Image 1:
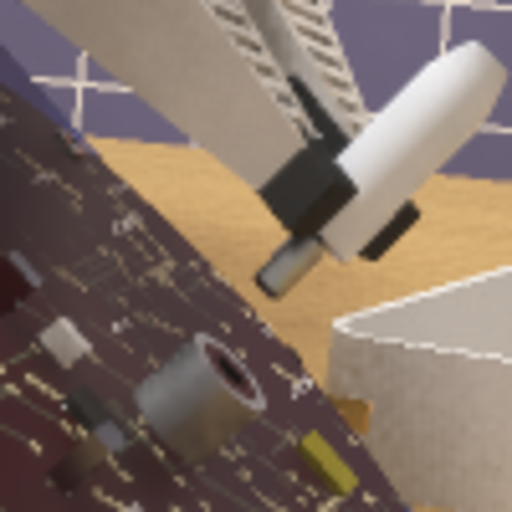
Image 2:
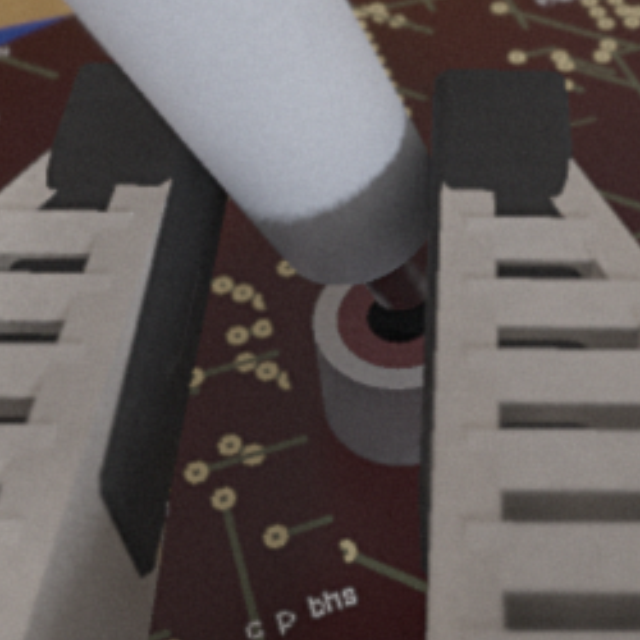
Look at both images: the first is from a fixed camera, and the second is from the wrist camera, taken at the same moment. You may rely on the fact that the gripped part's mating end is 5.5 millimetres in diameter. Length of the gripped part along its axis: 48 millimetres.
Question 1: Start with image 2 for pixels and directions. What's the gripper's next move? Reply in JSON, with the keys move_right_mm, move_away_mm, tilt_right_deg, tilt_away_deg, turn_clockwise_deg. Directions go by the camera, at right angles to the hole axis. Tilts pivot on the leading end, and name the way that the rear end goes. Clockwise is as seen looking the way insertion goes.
{"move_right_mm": -0.8, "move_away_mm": 5.5, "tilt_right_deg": 17, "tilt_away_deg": 10, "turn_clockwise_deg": 0}
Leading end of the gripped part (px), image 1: [263, 290]
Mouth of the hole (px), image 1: [230, 371]
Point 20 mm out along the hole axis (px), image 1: [330, 280]
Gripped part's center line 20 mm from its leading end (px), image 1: [359, 192]
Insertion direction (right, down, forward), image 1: [-0.73, 0.68, 0.10]
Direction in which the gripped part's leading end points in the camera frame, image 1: [-0.68, 0.69, -0.24]
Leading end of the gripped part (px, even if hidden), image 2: [408, 281]
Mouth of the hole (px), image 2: [399, 316]
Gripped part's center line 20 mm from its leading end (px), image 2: [305, 131]
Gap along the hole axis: 11.4 mm
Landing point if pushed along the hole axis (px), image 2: [411, 369]
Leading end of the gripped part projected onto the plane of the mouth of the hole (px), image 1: [207, 342]
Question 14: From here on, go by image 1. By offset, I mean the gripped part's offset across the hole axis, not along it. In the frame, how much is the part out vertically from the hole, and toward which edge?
5.4 mm, toward the top edge
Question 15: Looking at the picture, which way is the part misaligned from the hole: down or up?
Up
